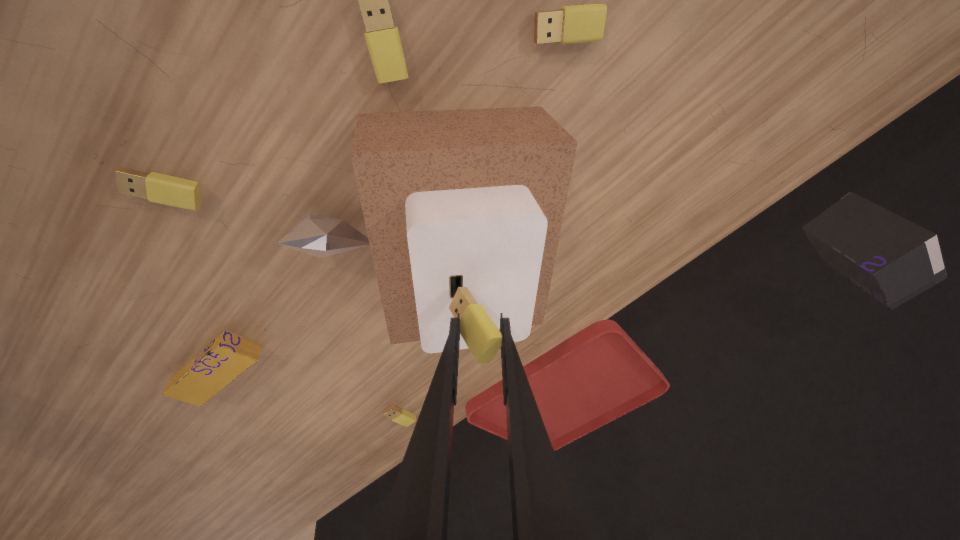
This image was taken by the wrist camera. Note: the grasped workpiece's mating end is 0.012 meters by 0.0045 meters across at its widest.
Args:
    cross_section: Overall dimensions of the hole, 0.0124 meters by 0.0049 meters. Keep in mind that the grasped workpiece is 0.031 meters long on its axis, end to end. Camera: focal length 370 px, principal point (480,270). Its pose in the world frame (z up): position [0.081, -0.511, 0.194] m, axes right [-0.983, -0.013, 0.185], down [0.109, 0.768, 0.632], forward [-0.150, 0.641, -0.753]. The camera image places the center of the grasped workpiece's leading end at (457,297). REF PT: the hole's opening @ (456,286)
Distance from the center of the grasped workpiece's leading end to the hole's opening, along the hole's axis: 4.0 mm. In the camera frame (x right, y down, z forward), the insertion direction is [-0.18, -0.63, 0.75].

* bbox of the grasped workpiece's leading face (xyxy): [448, 286, 467, 307]
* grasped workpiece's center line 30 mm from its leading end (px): (489,348)
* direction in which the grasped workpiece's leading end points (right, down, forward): [-0.44, -0.60, 0.67]
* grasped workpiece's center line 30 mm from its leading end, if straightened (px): (468,352)
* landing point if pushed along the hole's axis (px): (456,291)
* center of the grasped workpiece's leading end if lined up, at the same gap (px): (457,293)
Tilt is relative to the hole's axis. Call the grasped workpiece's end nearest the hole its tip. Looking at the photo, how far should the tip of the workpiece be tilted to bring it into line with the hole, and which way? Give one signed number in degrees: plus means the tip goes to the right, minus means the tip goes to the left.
15.4°
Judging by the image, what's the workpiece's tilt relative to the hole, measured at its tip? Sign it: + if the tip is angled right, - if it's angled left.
-15.4°
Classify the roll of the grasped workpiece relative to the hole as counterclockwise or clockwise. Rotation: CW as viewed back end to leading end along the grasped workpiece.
clockwise
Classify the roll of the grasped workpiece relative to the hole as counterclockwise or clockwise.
clockwise
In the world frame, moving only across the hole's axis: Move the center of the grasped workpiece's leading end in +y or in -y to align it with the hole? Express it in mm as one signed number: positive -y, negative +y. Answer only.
3
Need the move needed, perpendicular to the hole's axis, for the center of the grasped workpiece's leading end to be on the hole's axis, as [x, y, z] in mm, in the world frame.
[0.0, -2.5, 0.0]
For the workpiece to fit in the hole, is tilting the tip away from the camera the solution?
Yes
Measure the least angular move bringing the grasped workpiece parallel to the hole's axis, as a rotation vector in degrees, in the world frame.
[1, 16, 0]
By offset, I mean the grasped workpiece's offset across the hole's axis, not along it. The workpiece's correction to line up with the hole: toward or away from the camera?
Toward
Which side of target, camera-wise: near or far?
Far.
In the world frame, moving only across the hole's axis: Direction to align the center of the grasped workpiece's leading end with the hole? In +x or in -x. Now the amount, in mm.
0 mm
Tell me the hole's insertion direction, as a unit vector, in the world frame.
[0.00, 0.00, -1.00]
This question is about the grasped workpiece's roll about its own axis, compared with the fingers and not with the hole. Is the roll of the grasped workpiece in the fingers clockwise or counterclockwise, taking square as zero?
clockwise
